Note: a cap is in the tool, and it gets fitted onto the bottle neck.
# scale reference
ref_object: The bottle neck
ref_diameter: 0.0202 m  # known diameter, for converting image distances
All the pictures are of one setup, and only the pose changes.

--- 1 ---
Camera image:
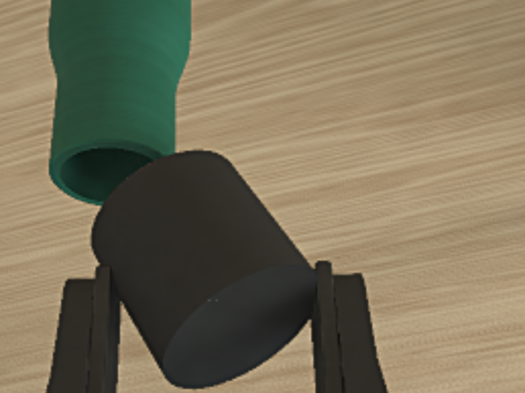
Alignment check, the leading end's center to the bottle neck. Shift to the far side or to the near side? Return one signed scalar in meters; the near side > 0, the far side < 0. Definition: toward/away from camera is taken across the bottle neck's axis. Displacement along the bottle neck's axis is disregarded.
-0.004
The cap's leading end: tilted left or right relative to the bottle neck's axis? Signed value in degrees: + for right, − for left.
-27.2

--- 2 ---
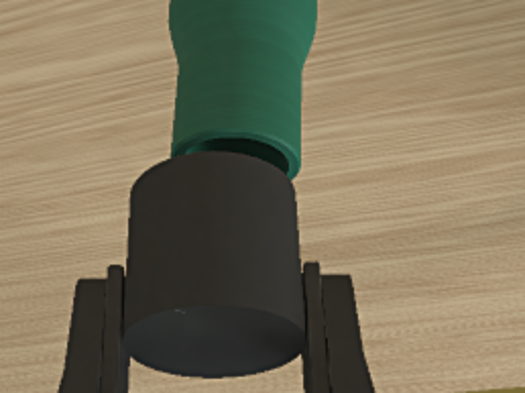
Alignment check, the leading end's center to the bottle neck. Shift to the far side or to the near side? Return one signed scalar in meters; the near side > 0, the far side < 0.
0.000
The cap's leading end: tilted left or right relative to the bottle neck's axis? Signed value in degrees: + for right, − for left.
-3.6

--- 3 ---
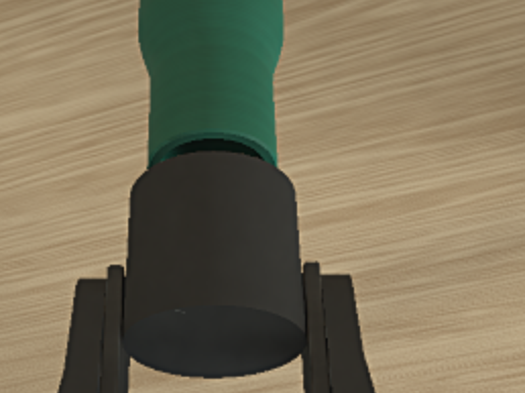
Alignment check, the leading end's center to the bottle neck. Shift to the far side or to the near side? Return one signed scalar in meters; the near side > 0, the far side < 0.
0.000
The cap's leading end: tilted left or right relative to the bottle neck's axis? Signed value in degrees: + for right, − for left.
0.0

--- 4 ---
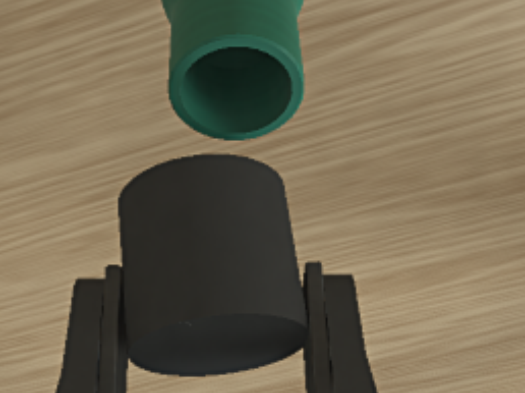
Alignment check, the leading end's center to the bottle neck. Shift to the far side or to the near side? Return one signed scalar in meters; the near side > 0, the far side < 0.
0.012
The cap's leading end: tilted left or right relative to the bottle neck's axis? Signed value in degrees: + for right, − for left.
-5.8

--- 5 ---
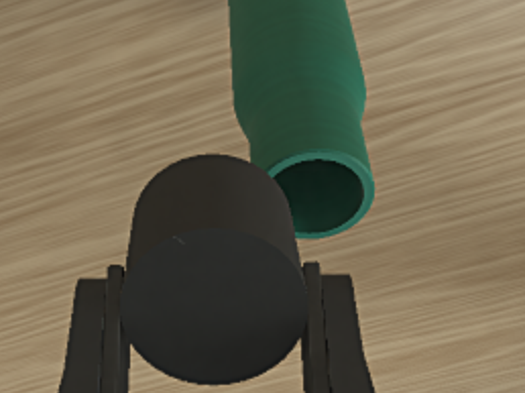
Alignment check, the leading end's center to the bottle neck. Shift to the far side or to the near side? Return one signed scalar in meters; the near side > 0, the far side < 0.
-0.003
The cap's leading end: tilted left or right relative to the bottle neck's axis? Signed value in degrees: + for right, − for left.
-1.6

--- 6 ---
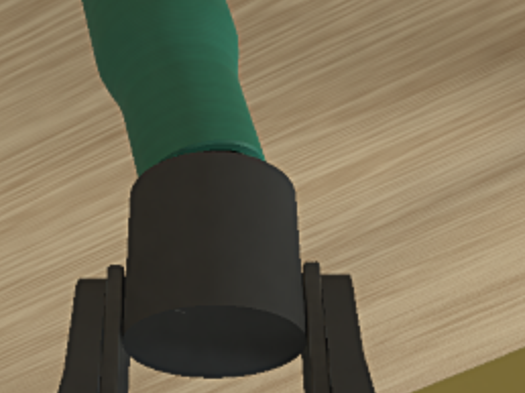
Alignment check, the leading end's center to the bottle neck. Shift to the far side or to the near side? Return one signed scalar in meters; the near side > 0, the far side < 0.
-0.003
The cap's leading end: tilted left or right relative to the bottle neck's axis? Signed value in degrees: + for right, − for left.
13.1

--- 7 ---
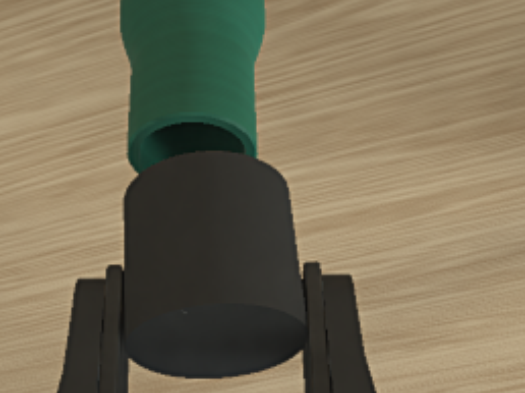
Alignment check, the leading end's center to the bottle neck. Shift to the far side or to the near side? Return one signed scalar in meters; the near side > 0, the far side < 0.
0.002
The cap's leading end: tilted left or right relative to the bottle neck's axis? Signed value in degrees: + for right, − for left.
-3.1

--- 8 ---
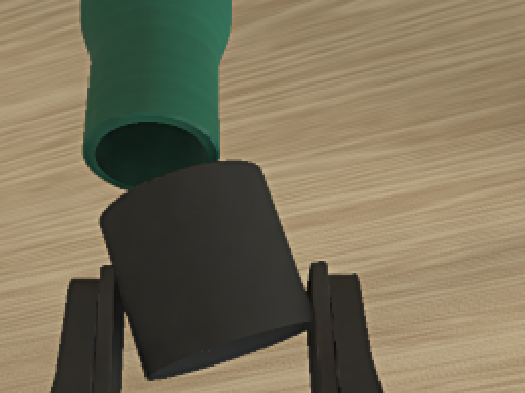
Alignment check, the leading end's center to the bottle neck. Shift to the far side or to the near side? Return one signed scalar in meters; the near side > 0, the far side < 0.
0.002
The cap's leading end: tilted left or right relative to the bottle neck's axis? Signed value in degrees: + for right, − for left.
-18.6
